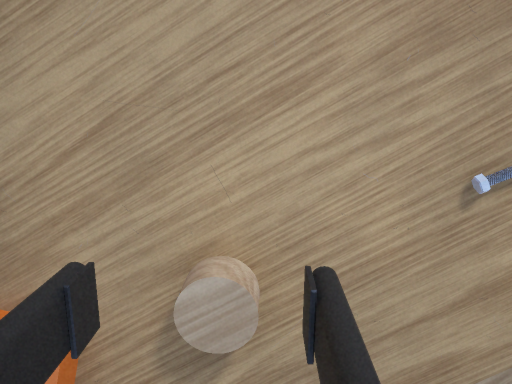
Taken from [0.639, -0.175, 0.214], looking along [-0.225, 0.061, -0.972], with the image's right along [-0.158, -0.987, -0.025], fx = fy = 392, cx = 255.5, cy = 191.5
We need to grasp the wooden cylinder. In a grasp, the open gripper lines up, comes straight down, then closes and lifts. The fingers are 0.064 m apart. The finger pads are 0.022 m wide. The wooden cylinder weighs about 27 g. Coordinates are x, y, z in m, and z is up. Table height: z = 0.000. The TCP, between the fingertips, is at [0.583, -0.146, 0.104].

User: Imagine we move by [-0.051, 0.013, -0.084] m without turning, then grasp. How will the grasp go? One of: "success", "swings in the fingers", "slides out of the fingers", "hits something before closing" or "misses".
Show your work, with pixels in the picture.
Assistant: Open fingertips: [161, 306] and [277, 308]
Their height above the table: 0.020 m
Way in: clear.
The fingers overlap it by 0.008 m from their tips.
Width at the pads: 0.044 m
Once gripped, the pads press on it head-on.
Weight: about 27 g
Center of mass: [219, 302], 0.001 m horizontally from the middle of where it's gripped
The pads can hold that.
Answer: success
